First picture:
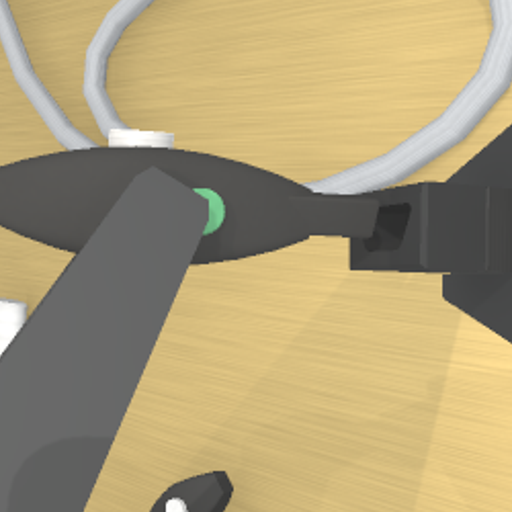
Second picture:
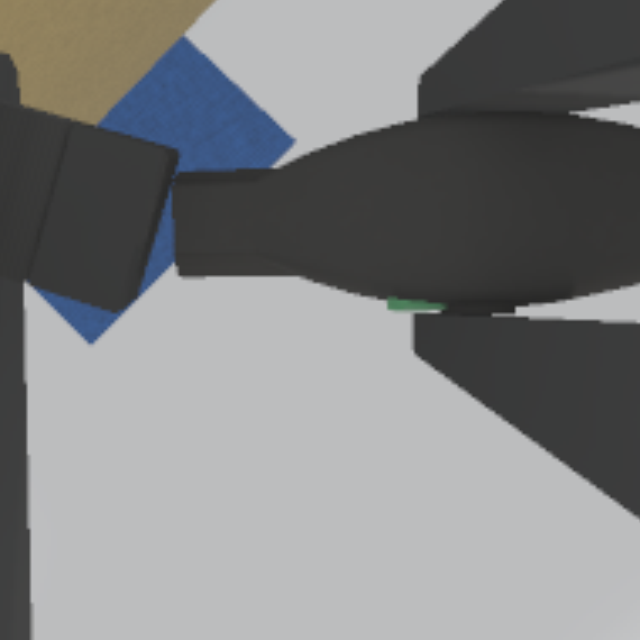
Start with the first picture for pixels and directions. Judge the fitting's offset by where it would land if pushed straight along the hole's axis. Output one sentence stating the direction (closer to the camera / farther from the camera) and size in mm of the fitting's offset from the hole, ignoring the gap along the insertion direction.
The fitting is 1.0 mm farther from the camera.
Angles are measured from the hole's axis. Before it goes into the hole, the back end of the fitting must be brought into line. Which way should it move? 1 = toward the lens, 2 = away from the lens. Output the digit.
1
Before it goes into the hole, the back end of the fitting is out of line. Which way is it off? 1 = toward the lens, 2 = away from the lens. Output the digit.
2
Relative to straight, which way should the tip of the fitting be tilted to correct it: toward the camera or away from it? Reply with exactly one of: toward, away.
away
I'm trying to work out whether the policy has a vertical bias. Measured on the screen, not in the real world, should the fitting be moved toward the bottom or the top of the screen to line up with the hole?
Bottom
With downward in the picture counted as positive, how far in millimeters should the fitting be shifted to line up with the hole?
+1.0 mm
